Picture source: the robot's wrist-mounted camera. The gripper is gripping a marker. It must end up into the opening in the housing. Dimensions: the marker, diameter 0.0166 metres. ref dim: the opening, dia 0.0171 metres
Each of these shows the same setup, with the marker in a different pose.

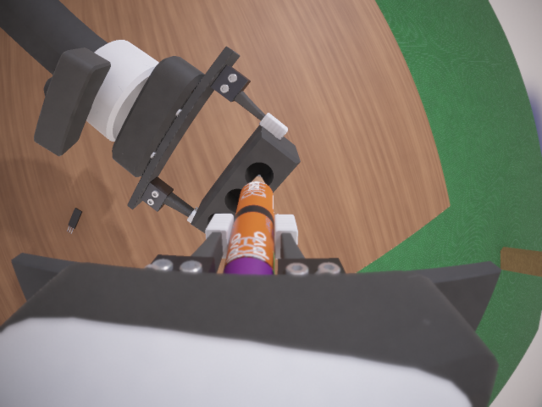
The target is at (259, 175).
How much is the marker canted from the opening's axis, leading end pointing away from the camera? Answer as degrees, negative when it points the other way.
0
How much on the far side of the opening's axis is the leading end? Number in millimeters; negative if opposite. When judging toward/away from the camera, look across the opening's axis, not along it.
0.0
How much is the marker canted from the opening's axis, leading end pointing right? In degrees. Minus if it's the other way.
0
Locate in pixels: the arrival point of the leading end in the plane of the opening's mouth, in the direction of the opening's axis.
(259, 175)
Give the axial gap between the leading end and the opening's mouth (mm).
0.2 mm

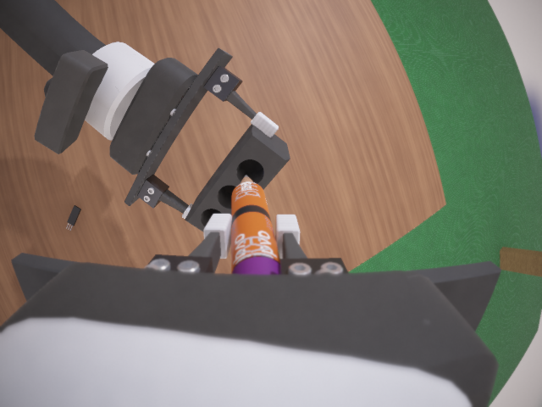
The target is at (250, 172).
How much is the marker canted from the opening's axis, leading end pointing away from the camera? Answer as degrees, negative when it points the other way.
2
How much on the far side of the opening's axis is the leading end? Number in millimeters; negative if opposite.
0.5
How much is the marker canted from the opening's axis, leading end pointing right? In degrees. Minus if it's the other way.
-7
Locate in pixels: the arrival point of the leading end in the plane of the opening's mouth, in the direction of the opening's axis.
(246, 172)
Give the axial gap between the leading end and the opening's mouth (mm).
6.2 mm

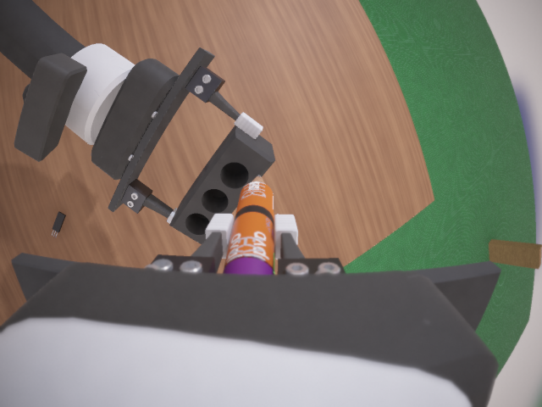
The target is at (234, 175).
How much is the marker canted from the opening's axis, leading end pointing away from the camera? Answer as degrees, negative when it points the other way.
0
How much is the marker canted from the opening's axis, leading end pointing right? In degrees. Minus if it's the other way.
3
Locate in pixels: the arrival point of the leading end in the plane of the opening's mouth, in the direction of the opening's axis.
(258, 175)
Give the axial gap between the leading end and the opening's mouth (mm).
0.8 mm

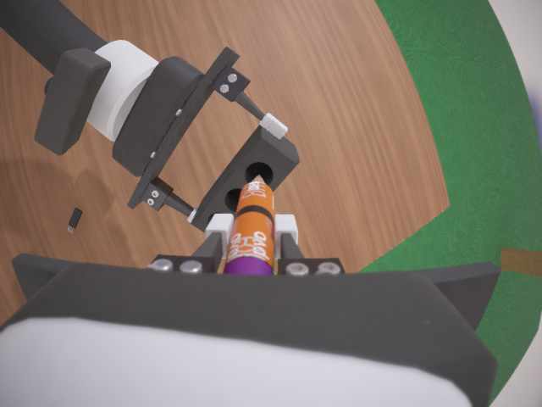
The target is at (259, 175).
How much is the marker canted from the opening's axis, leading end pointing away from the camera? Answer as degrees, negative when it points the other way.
0
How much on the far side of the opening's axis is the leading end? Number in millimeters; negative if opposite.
0.0
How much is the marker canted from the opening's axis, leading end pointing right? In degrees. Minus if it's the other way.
0
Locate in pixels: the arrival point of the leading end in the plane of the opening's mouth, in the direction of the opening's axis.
(259, 175)
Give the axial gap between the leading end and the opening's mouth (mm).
0.6 mm

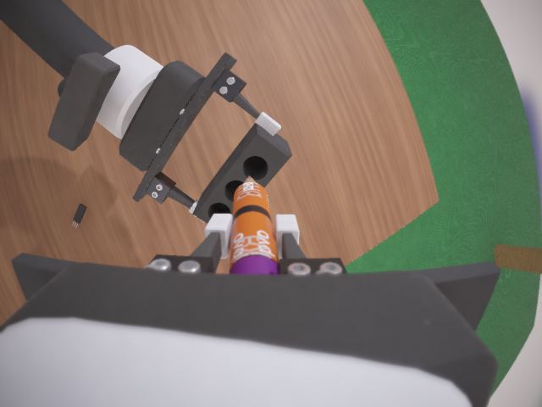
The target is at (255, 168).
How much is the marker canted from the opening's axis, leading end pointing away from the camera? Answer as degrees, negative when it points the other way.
1
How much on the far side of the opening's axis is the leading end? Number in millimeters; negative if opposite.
-0.8
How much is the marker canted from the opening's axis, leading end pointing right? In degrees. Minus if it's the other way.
-4
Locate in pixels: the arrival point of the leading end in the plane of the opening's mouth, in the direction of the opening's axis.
(250, 166)
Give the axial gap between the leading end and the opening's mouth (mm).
19.0 mm
